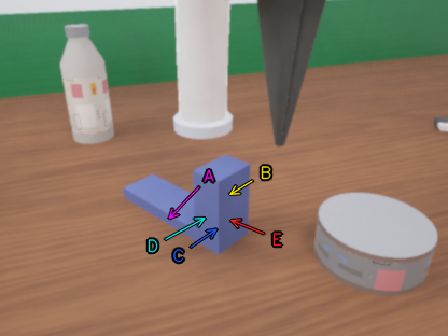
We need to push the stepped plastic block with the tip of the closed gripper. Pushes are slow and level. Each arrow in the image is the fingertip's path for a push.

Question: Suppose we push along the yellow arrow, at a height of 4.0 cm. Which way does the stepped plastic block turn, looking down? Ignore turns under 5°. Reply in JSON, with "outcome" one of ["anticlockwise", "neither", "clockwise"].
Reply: {"outcome": "clockwise"}
